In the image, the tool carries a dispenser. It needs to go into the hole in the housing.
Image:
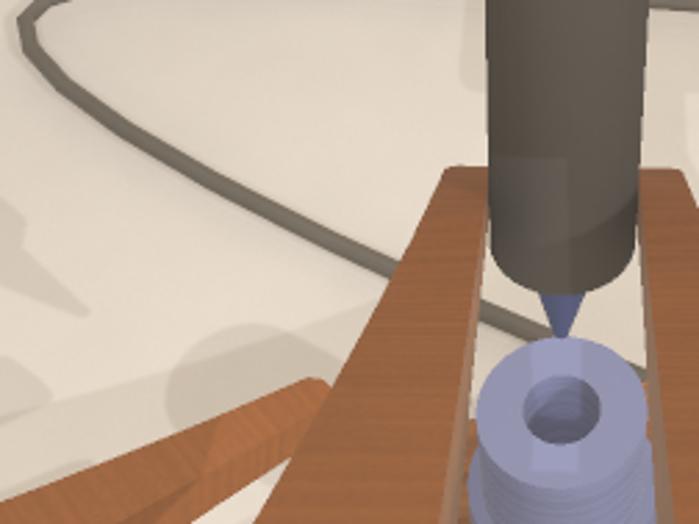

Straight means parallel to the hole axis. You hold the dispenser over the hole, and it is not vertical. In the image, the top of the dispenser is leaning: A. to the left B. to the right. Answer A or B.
B

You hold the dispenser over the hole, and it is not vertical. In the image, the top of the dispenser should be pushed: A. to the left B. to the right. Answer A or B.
A

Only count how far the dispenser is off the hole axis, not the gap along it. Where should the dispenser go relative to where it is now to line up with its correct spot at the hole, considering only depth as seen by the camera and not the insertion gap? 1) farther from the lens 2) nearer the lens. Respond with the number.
1

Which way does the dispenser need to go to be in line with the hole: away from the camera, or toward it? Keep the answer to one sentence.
It needs to go away from the camera.

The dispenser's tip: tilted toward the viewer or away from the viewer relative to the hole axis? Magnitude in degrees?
4° toward

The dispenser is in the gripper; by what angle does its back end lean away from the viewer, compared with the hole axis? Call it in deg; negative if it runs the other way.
4

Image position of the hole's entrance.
[561, 409]

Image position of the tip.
[560, 332]

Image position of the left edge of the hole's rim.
[522, 410]

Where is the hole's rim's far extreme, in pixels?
[560, 375]

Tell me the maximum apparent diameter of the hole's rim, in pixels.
78

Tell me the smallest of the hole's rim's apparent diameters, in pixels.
69

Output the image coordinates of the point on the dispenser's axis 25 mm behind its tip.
[563, 188]

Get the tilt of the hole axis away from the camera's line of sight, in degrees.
34

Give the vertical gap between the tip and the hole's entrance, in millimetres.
20.0

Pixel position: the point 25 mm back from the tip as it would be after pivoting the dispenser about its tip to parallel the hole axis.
[557, 199]

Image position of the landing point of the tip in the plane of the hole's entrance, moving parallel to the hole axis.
[563, 425]
